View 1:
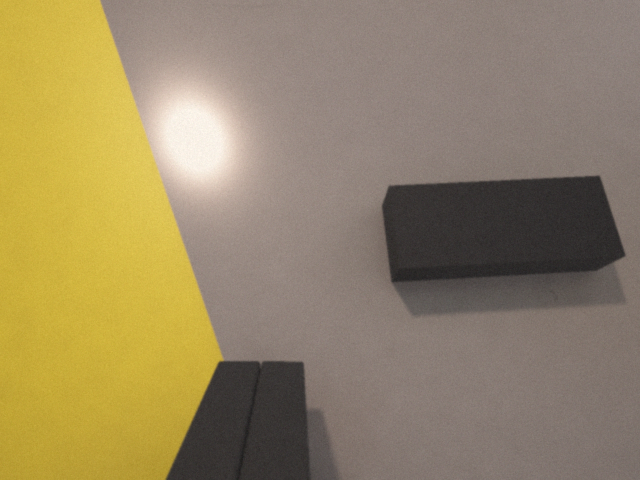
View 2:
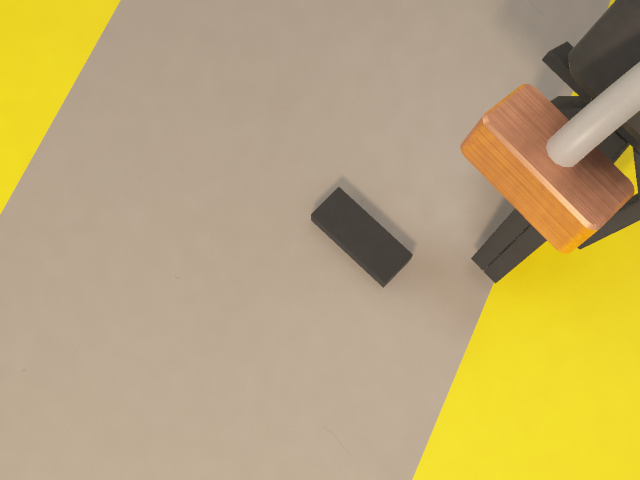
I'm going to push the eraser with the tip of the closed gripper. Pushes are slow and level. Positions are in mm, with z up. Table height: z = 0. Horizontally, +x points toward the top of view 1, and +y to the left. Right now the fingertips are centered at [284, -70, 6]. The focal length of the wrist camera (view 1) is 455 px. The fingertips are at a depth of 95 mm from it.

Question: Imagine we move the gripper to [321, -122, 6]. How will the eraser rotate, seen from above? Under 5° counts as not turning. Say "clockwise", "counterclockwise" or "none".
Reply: clockwise
